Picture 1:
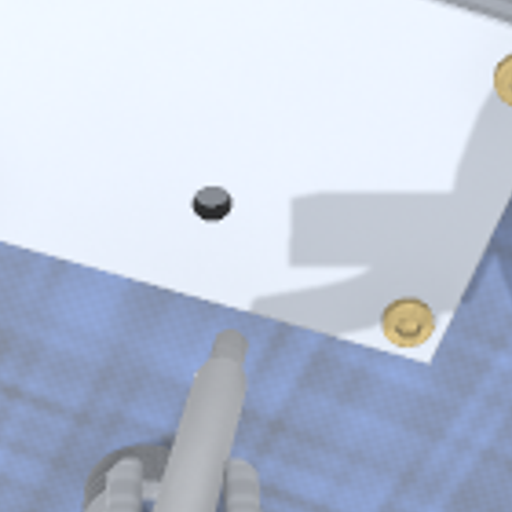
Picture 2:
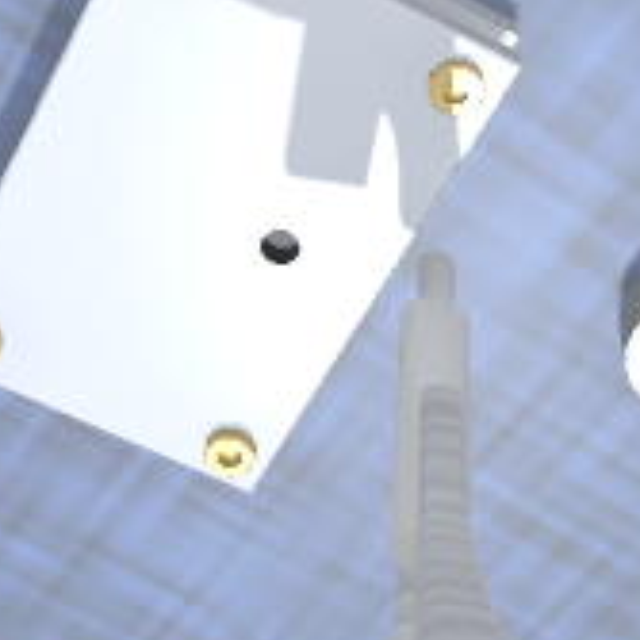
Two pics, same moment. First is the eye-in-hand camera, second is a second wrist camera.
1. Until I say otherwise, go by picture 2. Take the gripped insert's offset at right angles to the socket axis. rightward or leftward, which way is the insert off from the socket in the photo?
rightward
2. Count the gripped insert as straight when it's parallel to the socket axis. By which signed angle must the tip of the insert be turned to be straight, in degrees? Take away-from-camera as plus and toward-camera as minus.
+11°
